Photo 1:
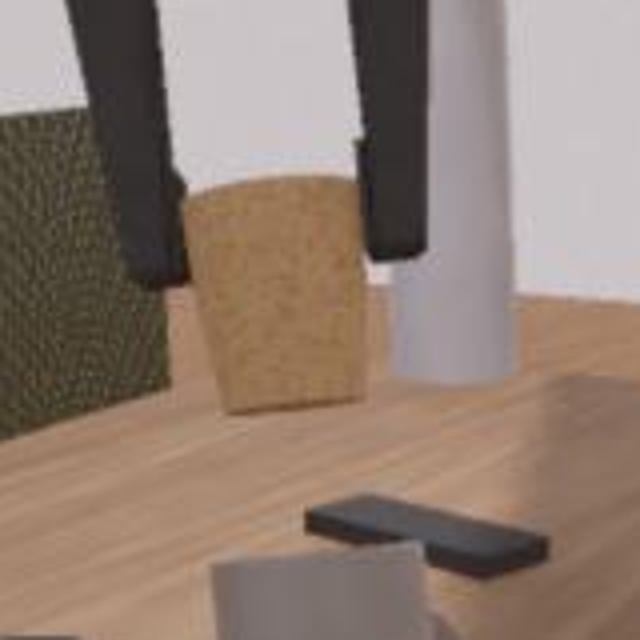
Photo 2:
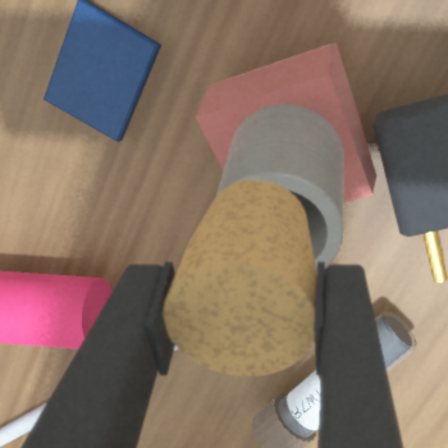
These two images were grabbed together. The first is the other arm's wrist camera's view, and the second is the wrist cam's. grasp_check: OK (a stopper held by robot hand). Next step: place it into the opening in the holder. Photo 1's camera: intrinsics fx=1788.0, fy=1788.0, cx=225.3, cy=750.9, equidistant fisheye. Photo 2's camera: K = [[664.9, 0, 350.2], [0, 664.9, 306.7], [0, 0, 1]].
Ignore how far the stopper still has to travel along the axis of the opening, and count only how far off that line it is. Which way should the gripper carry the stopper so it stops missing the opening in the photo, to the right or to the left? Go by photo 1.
It should carry it to the right.
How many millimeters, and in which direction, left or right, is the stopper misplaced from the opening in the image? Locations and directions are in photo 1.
1 mm, left
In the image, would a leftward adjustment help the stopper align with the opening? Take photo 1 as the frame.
No
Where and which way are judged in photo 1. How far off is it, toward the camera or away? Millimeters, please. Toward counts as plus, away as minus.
+15 mm
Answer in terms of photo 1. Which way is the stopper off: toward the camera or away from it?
Toward the camera, 15 mm.
